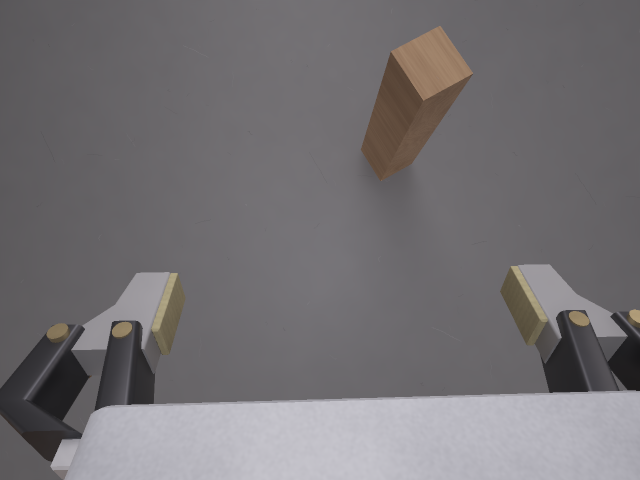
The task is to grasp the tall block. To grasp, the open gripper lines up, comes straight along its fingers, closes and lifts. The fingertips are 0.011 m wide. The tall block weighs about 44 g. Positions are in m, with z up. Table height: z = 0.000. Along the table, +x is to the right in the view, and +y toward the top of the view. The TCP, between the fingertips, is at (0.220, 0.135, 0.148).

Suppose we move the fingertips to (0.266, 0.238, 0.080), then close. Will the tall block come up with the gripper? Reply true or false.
true
